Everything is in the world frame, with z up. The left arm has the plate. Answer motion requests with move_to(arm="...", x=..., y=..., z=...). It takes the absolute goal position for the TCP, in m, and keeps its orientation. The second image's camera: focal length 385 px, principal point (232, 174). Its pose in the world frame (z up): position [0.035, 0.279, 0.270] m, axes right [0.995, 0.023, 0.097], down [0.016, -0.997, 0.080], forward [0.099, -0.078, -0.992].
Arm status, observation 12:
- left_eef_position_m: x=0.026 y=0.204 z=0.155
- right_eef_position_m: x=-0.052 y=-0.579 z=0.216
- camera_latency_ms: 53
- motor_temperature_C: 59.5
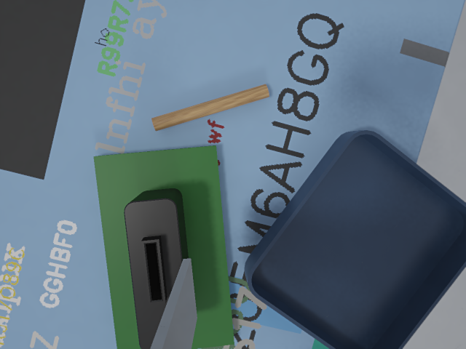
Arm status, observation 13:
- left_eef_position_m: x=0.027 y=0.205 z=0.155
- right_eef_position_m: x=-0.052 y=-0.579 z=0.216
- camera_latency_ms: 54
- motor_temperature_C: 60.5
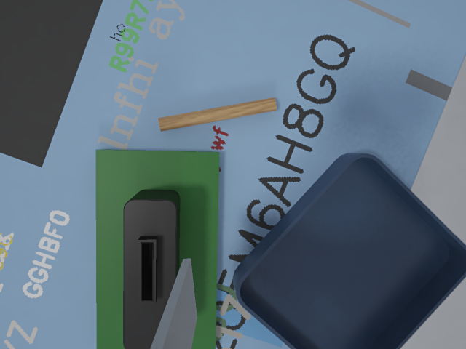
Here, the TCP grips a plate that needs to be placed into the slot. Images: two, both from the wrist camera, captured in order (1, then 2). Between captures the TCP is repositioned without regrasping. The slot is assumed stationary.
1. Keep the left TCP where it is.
move_to(arm="left", x=0.027, y=0.205, z=0.155)
